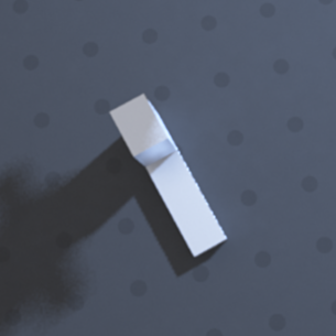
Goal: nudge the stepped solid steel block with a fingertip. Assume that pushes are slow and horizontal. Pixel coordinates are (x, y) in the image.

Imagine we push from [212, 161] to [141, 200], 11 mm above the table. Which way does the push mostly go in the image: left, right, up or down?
left

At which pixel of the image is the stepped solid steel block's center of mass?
[160, 158]

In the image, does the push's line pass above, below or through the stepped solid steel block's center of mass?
Below it

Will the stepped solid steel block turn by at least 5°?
Yes
